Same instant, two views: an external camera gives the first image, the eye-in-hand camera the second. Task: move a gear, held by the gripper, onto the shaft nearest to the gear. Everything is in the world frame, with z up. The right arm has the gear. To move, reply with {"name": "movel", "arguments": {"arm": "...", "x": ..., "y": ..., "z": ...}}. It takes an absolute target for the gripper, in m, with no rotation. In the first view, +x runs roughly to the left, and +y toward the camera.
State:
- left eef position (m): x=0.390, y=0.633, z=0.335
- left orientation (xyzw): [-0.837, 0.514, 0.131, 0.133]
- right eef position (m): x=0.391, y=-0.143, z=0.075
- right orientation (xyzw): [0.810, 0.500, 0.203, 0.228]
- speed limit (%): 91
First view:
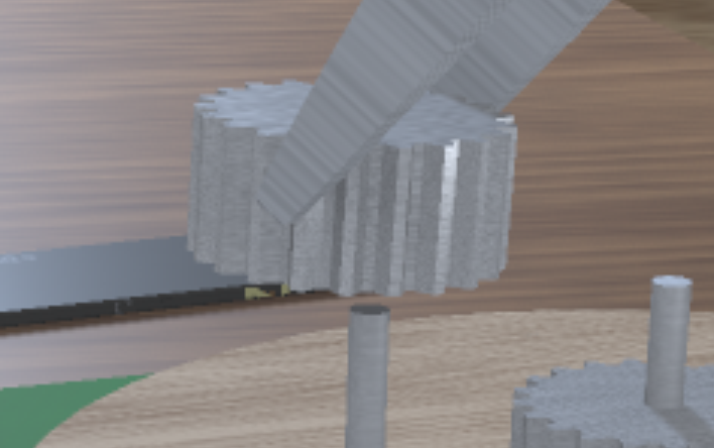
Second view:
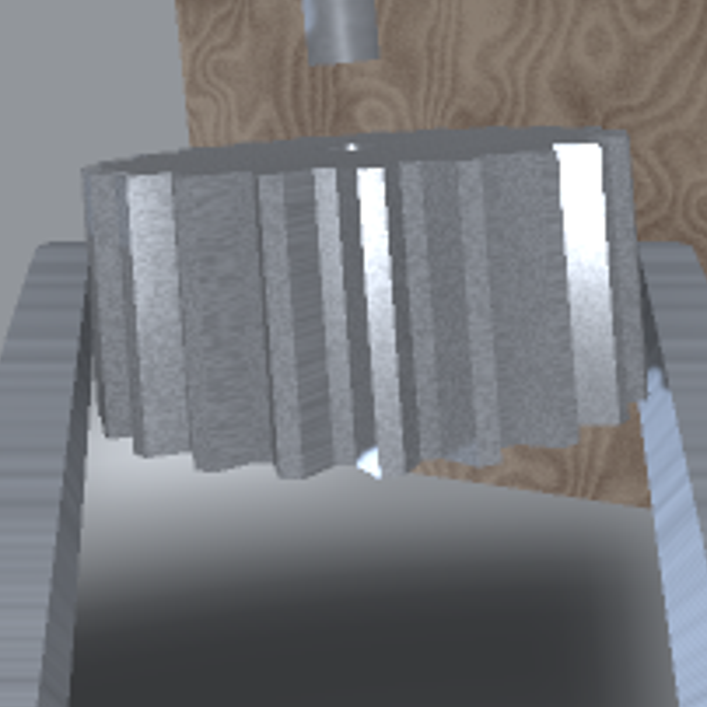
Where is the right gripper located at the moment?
x=0.391, y=-0.143, z=0.075
